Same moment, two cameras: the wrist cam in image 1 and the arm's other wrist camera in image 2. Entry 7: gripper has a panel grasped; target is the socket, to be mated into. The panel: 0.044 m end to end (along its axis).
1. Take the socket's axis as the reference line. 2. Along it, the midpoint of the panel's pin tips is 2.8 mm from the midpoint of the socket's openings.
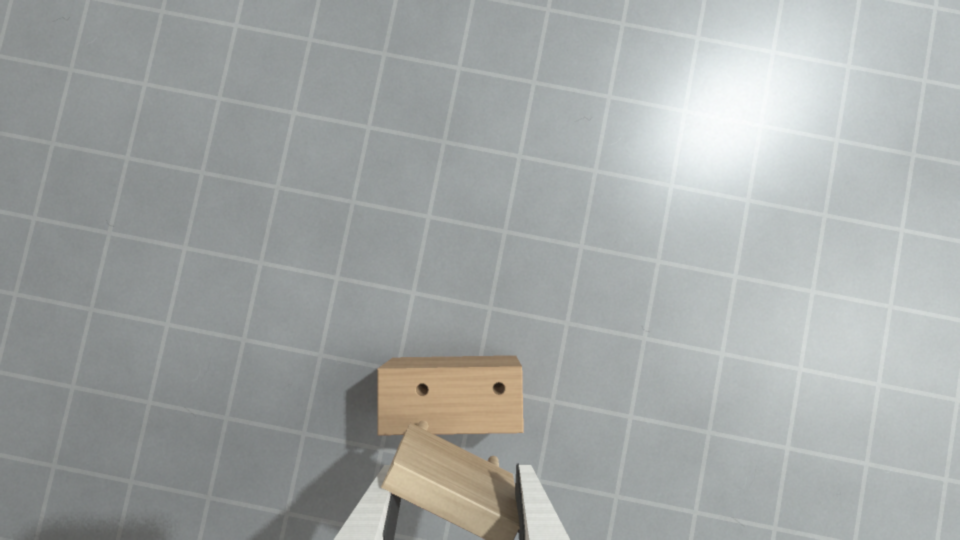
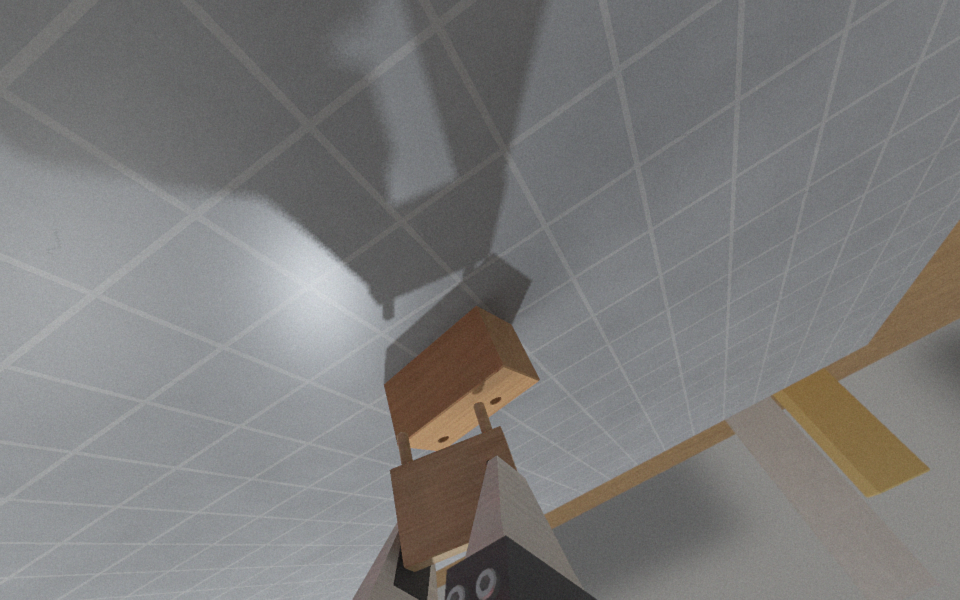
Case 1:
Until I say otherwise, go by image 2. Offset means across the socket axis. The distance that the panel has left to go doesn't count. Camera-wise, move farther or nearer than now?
Farther
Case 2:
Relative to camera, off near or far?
Near
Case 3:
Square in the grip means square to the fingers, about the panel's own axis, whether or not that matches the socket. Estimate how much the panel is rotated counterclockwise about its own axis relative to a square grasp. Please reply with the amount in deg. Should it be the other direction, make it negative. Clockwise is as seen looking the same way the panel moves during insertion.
-27
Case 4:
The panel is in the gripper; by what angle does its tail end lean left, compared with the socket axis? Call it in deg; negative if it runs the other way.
3
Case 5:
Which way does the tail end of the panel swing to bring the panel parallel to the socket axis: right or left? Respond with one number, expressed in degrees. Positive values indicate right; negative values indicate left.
3
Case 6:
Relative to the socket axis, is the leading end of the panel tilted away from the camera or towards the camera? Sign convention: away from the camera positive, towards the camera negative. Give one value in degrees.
3
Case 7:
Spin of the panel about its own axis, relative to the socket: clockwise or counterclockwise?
Clockwise
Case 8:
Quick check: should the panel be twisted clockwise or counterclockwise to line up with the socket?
counterclockwise
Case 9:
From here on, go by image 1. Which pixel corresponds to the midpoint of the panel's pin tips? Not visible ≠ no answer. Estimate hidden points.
[458, 442]
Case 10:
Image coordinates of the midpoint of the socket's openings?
[460, 389]
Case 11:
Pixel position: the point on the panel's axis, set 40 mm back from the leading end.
[451, 499]
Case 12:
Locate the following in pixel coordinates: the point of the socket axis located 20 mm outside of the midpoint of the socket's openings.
[457, 402]
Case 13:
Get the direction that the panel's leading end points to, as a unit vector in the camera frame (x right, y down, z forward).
[-0.01, -0.02, 1.00]
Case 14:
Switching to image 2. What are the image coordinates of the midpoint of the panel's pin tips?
[440, 418]
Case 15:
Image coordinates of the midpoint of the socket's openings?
[469, 420]
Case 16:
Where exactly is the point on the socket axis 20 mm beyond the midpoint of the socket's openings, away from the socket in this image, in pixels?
[485, 466]
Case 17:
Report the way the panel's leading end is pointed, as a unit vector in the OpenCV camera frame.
[-0.29, -0.69, 0.67]
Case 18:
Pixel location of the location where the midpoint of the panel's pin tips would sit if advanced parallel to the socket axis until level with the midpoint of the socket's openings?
[438, 412]
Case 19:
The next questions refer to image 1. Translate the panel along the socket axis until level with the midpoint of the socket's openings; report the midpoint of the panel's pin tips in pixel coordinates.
[458, 440]
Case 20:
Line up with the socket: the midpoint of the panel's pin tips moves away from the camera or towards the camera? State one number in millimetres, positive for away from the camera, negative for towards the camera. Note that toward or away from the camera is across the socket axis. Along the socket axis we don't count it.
-20
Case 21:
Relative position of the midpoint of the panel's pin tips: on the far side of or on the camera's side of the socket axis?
Far side
